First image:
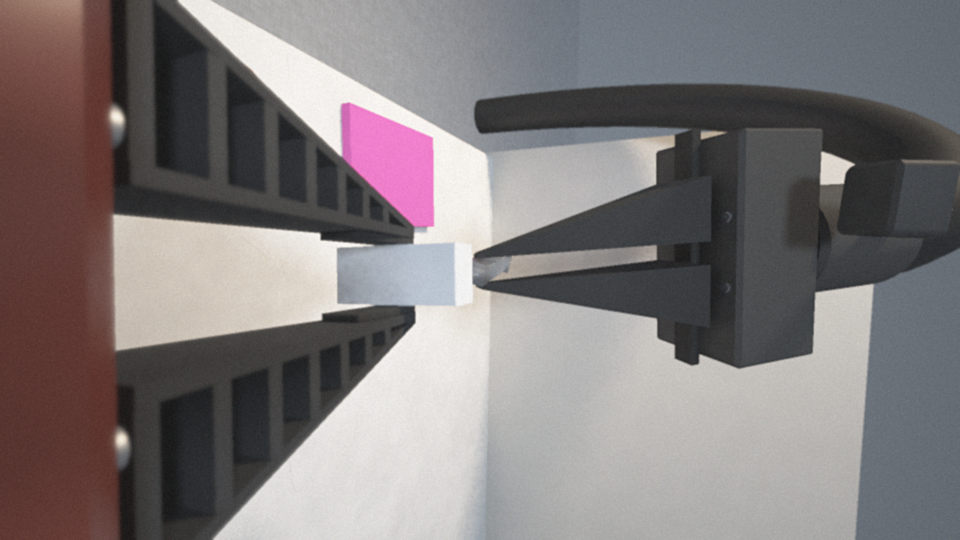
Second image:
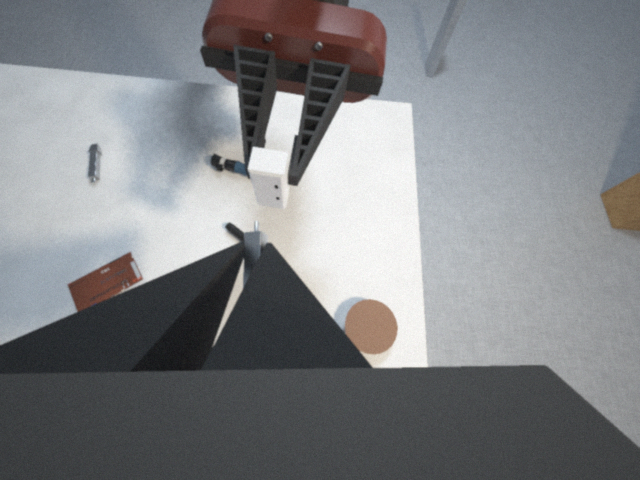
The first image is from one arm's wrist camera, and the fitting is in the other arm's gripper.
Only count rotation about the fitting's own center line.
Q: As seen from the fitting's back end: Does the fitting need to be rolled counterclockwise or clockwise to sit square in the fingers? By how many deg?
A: Clockwise, 17.6°
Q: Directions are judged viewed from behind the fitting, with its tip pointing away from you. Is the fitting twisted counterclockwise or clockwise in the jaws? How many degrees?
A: Counterclockwise, 17.6°
